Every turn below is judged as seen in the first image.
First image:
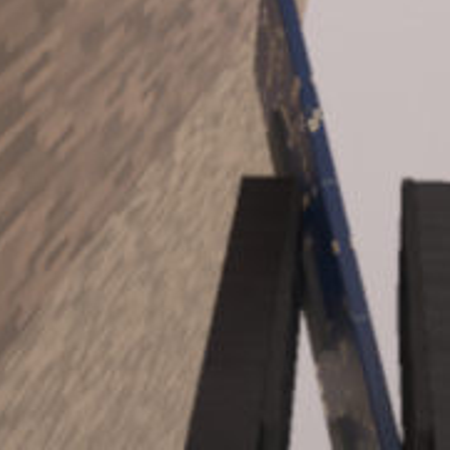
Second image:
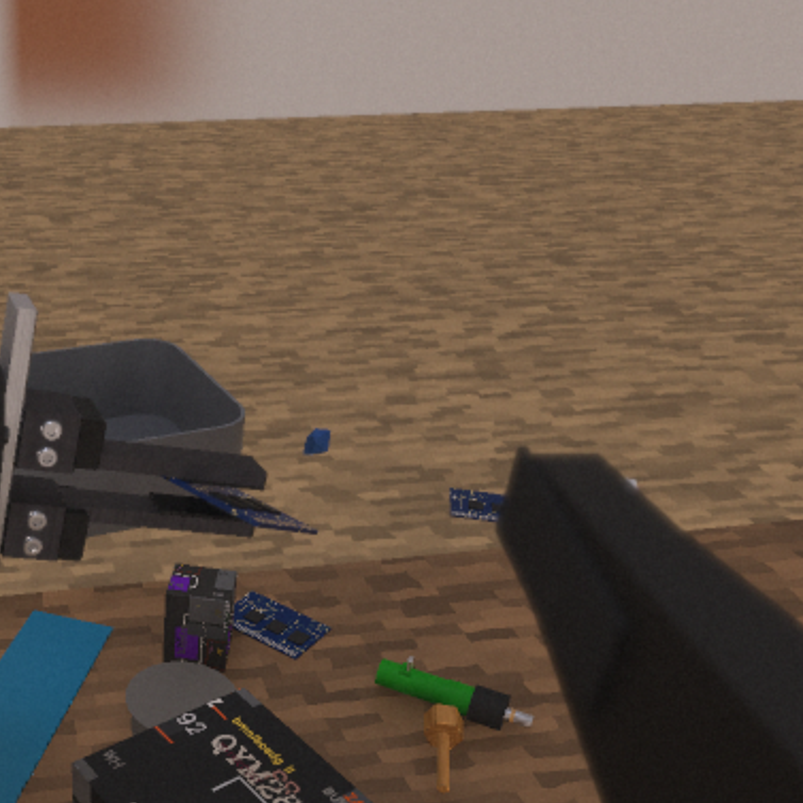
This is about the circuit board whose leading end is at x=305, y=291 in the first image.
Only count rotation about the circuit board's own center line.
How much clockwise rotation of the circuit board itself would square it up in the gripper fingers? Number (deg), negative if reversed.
+15.6
